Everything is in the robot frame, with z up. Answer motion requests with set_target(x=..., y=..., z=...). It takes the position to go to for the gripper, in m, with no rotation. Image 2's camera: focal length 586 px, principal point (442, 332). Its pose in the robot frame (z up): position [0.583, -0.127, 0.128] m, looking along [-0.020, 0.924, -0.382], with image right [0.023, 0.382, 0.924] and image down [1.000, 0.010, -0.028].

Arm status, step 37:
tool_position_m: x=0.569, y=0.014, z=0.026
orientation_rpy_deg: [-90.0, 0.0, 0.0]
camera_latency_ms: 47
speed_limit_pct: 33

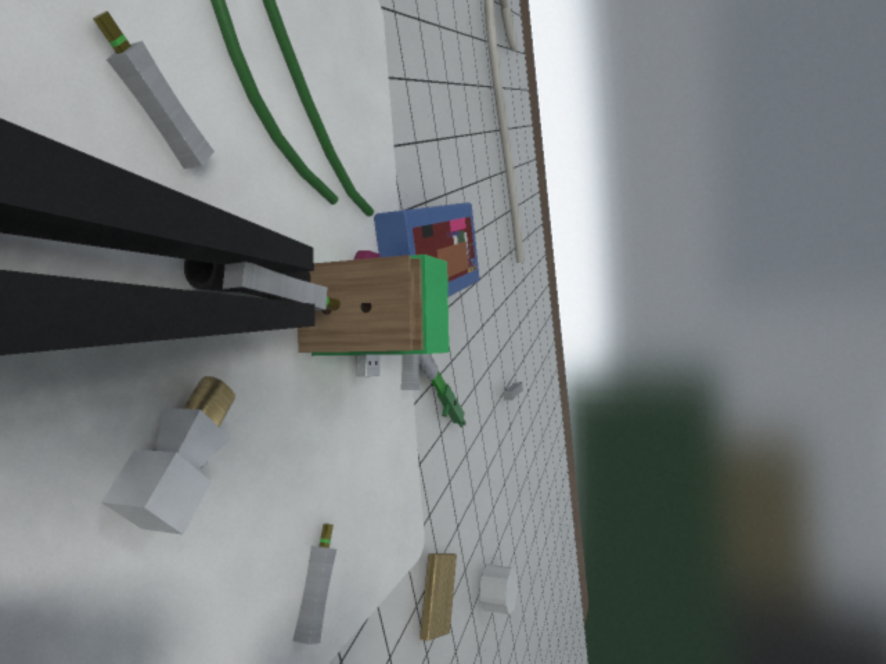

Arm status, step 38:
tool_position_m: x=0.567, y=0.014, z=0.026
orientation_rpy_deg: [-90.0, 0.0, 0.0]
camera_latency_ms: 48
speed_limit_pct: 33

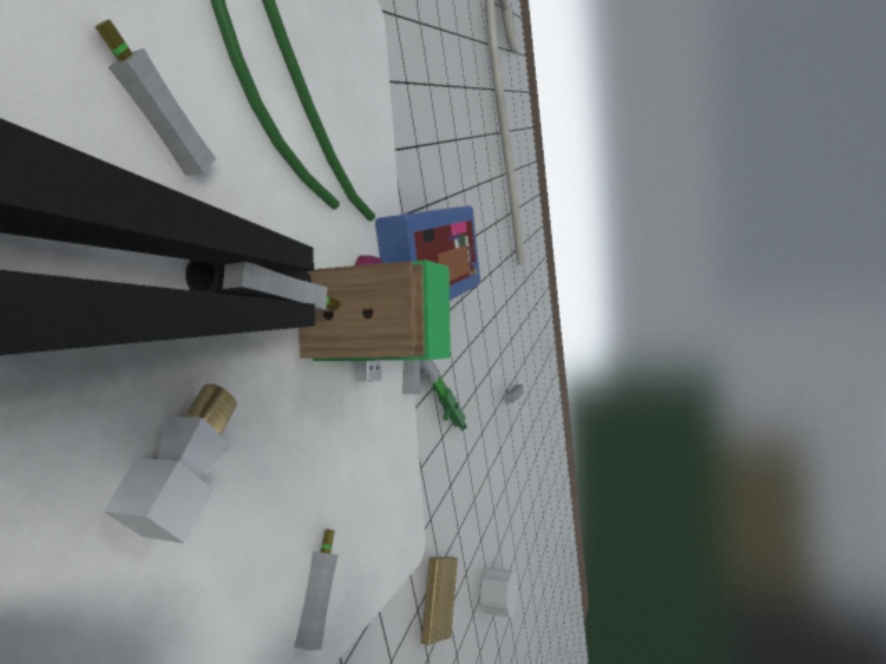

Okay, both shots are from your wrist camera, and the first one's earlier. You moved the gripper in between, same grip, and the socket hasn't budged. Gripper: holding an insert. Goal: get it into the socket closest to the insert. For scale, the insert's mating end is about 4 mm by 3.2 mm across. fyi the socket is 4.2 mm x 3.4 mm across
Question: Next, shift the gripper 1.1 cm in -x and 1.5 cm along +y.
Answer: set_target(x=0.556, y=0.029, z=0.026)

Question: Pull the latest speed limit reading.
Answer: 33%

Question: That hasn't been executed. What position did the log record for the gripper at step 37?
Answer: x=0.569, y=0.014, z=0.026
